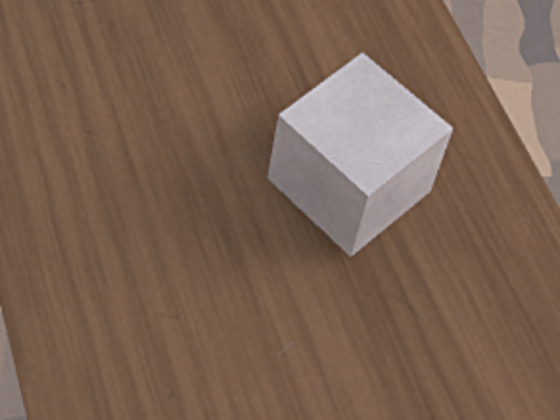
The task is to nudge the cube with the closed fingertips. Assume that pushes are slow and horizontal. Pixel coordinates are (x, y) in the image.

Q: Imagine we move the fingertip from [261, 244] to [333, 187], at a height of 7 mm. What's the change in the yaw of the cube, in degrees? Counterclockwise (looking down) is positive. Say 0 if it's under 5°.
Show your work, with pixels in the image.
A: In the image, it goes mostly right.
The center of mass is at [356, 154]. Projected to the push's height, it's at [350, 175].
The push's line passes through the center of mass.
Pushing right, through the center of mass, slides it with almost no turn.
Answer: 0
